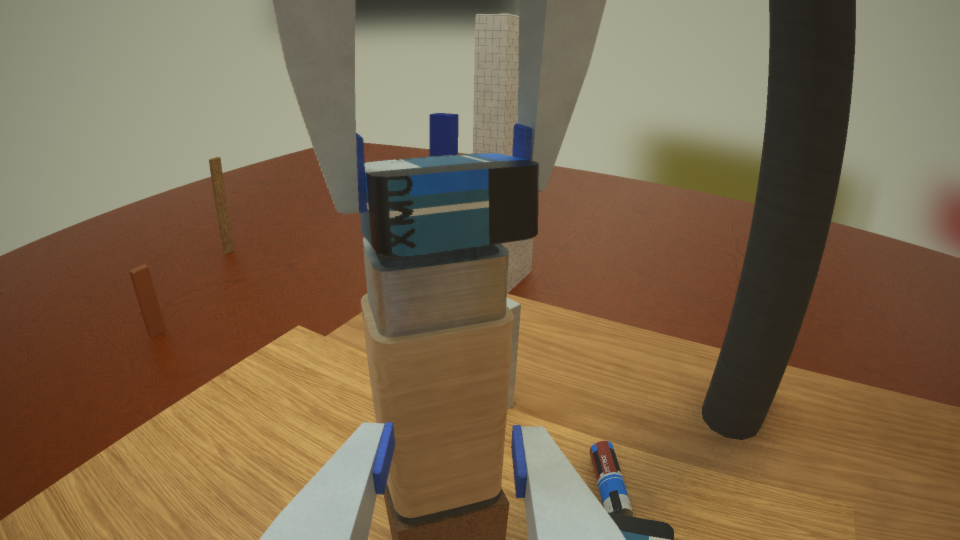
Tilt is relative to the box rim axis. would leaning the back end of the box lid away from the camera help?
no
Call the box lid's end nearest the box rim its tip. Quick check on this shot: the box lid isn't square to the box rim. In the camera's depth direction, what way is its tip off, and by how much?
Toward the camera, 5.5°
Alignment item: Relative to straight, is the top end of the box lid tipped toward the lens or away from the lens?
The top end is tipped 5.5° away from the lens.
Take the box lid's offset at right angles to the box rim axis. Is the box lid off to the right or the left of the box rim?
It's off to the right.
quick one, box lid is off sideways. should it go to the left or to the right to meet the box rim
to the left
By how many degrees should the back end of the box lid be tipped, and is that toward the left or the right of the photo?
1.8°, toward the right.
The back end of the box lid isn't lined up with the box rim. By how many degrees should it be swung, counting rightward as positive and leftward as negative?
+1.8°
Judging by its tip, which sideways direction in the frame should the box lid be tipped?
Left
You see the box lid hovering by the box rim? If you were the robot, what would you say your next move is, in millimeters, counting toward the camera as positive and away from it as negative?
-4 mm
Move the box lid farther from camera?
Yes
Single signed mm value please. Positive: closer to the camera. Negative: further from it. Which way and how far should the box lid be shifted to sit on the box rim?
-4
